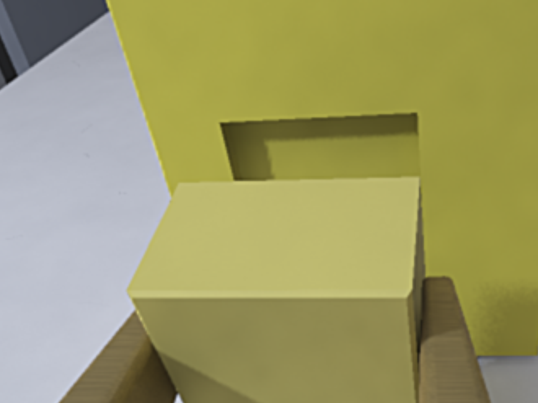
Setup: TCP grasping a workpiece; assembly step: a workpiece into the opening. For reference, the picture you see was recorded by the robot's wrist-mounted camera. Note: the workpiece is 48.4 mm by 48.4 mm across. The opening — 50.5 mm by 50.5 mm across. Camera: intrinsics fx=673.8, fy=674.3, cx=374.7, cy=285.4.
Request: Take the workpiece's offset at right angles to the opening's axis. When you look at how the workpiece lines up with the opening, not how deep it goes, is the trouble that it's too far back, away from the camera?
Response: No

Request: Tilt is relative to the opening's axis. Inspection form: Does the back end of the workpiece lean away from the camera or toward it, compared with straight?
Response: The back end leans 5.2° away from the camera.

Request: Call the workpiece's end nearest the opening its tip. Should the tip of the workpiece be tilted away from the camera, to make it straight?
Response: Yes

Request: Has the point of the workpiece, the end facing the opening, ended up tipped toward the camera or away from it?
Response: Toward the camera
